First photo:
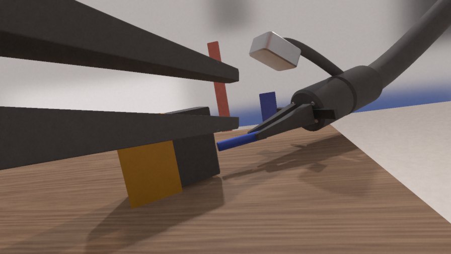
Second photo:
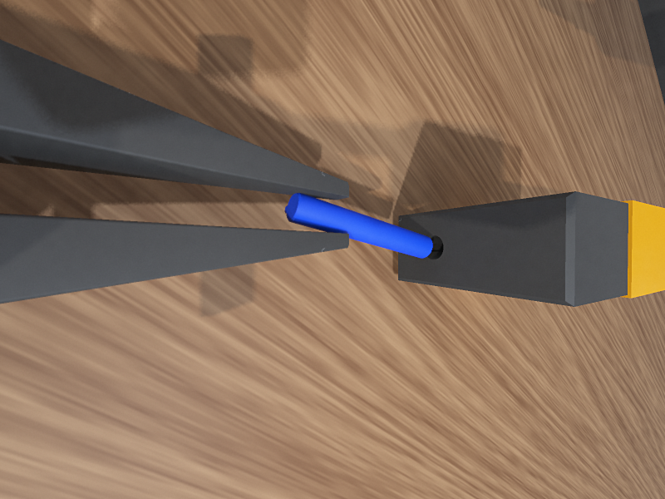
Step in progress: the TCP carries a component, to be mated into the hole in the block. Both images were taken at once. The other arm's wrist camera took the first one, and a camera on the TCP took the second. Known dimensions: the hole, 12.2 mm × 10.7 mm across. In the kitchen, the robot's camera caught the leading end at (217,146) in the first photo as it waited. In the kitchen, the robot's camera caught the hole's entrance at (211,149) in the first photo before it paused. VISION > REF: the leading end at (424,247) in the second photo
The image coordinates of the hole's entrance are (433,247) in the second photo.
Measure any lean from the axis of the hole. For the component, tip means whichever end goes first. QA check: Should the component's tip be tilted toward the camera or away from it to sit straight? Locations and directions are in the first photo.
The tip should be tilted 12° toward the camera.

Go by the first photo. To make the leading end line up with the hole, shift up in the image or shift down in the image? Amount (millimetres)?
2.0 mm down

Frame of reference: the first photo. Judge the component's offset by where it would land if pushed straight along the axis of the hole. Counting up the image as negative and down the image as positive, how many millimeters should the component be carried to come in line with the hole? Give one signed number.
+2.0 mm

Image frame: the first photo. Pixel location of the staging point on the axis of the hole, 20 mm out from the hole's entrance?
(227,145)

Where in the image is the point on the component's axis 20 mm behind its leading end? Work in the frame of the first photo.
(234,141)

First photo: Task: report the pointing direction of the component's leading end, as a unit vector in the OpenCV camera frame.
[-0.94, 0.24, -0.23]

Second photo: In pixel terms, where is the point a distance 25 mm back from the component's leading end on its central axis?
(379,233)

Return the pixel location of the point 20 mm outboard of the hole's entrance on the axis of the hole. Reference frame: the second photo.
(398,247)

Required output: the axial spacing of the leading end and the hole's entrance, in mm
7.9

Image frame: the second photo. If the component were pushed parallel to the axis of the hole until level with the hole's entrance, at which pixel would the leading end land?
(437,247)

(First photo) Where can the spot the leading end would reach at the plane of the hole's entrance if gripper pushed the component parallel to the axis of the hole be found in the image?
(211,148)

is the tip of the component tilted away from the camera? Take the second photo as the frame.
yes
